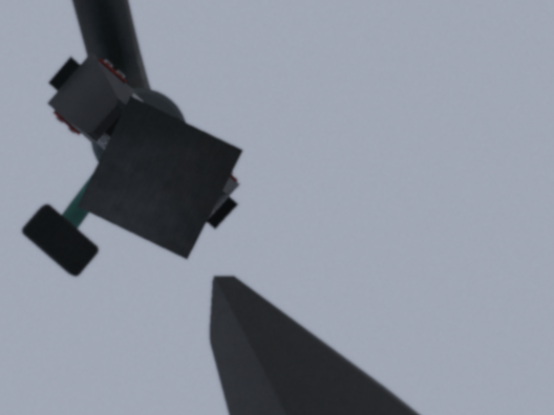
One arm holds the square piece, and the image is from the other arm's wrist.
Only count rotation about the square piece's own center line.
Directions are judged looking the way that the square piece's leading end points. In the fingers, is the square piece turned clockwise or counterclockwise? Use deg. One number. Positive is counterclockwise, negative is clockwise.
-16
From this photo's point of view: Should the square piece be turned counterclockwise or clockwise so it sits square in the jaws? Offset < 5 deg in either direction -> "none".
Clockwise
